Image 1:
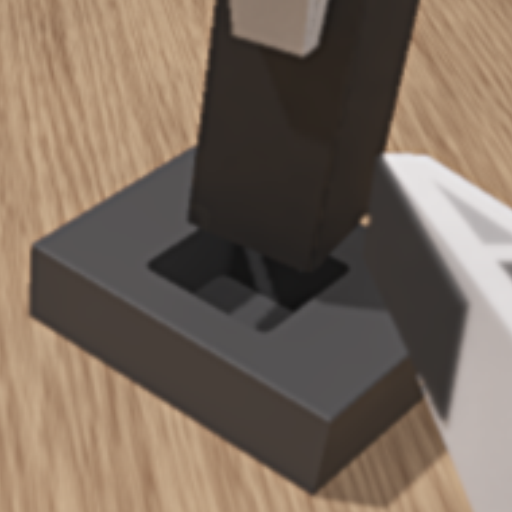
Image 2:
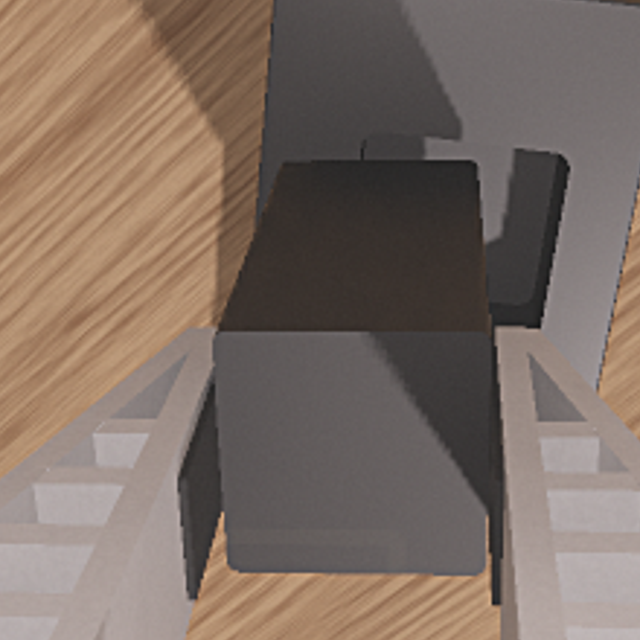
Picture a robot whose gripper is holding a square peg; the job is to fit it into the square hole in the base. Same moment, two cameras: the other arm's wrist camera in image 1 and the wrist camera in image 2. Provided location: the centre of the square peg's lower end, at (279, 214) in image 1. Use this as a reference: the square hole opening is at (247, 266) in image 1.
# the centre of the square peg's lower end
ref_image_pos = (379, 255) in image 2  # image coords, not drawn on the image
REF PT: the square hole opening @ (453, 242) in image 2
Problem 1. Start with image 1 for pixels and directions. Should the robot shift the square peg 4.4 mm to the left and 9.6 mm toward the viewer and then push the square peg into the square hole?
Not yet. Roll the square peg 7.5° clockwise, as seen from its rear end. Then make that move, and push it straight in.

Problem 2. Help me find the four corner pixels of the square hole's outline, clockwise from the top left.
(141, 265), (232, 205), (354, 267), (264, 336)

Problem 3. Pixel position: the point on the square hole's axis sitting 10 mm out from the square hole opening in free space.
(254, 226)

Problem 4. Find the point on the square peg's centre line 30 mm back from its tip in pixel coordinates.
(302, 84)

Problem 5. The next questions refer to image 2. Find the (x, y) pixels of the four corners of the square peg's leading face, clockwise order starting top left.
(278, 161), (478, 159), (475, 346), (286, 346)

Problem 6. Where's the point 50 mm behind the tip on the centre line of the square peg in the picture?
(361, 397)

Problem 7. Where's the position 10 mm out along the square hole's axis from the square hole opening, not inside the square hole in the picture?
(453, 264)

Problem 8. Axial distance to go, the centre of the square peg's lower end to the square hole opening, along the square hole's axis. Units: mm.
7.1 mm

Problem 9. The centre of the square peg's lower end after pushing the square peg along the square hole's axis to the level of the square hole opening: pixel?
(381, 240)

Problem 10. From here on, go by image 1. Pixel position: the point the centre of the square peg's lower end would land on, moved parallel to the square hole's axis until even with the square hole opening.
(274, 242)

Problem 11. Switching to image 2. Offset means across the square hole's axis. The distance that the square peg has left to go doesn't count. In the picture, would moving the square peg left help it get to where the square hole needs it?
No

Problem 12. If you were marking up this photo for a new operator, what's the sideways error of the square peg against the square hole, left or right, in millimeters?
Left, 10.5 mm
